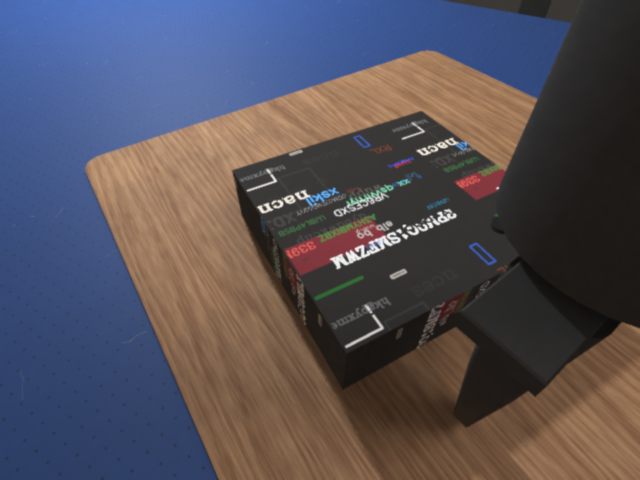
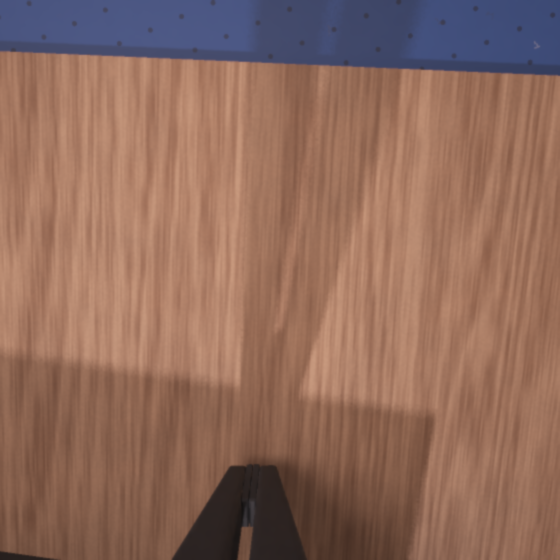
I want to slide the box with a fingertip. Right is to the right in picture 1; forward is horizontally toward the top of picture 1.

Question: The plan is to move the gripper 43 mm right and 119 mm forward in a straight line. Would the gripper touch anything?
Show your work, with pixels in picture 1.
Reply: Path of the gripper's tip: [467, 412] to [485, 230]
Height above the table: 7 mm to 7 mm
After 48 mm, a finger hits the box at [498, 273].
Answer: Yes
